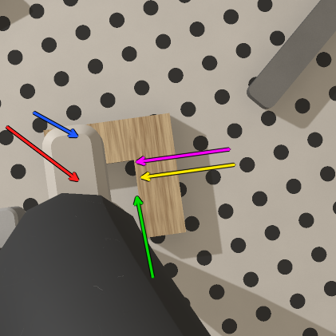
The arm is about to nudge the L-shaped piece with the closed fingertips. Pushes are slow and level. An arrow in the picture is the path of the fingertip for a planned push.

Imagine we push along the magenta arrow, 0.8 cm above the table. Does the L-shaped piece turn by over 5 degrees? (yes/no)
no
